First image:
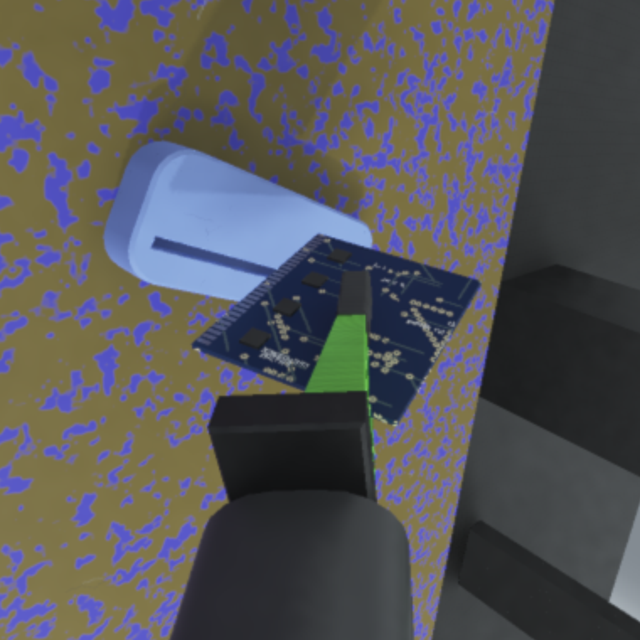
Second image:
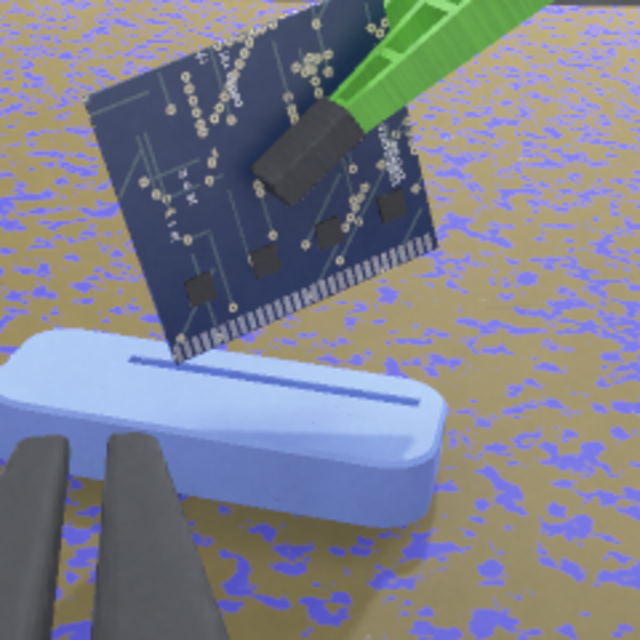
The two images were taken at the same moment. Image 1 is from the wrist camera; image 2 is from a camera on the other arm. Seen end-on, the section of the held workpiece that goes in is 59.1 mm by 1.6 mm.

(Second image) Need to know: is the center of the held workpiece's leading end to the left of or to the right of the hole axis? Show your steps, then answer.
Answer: Leading end at (308, 304), hole at (271, 380)
Gap along the axis ≈ 17.3 mm
Pushed straight in, it lands at (302, 382)
Its miss has a component of 31.5 px to the right
Scale that way ≈ 4.89 px/mm
Offset = 31.5 / 4.89 = 6.4 mm
So: Right

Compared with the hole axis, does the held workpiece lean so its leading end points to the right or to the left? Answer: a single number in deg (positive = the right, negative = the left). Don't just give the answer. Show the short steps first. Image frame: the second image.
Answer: Leading end at (308, 304)
50 mm back along its center line: (238, 57)
If it were straight, that would be at (329, 47)
The difference has a component of 89.9 px to the left
At about 5.58 px/mm, that's 89.9 / 5.58 = 16.1 mm
Its tail end leans asin(16.1 / 50) = 19° that way, so its leading end points to the right
So: 19

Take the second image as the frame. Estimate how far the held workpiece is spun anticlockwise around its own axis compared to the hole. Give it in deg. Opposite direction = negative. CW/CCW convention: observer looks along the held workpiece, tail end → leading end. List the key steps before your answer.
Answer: Across its leading end, its midline runs from (179, 362) to (433, 249)
Matched to the hole, that would run from (176, 326) to (452, 281)
So it's rolled about 37° anticlockwise
So: 37
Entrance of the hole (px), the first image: (243, 265)
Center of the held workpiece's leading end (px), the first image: (262, 282)
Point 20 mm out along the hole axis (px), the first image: (286, 286)
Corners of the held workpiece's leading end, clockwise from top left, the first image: (193, 341), (316, 234), (316, 238), (194, 346)
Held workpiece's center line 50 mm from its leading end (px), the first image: (432, 339)
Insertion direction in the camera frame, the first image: [-0.76, -0.31, 0.58]
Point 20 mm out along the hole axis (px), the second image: (277, 289)
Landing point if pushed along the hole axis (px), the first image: (225, 264)

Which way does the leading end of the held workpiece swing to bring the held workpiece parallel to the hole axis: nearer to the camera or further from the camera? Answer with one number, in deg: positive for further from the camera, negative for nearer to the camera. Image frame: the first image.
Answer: 18

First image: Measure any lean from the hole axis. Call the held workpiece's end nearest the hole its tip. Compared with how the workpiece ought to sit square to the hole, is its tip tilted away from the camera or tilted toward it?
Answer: Toward it

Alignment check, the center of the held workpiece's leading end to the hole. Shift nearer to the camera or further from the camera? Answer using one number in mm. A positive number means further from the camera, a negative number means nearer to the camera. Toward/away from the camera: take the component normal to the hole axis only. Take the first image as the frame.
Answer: 6.1

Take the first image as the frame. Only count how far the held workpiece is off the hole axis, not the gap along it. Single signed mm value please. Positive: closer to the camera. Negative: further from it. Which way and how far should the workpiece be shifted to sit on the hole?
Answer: -6.1
